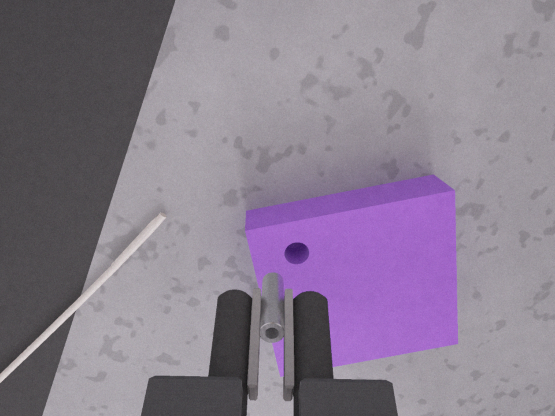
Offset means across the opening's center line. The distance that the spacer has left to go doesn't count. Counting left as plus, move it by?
-8.6 mm
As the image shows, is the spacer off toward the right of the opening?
No
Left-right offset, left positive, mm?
8.6 mm
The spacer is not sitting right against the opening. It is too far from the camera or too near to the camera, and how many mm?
Too near to the camera, by 2.6 mm.
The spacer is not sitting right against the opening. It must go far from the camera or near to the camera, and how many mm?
Far from the camera, by 2.6 mm.
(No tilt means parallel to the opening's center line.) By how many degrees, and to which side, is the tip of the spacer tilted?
3° to the right
